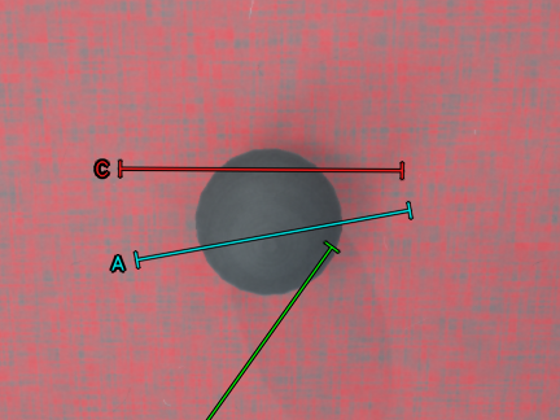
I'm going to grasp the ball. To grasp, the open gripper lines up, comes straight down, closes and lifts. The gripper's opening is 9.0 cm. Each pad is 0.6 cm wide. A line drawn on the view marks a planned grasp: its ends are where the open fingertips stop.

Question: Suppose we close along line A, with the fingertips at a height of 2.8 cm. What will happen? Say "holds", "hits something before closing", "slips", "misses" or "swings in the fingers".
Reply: holds
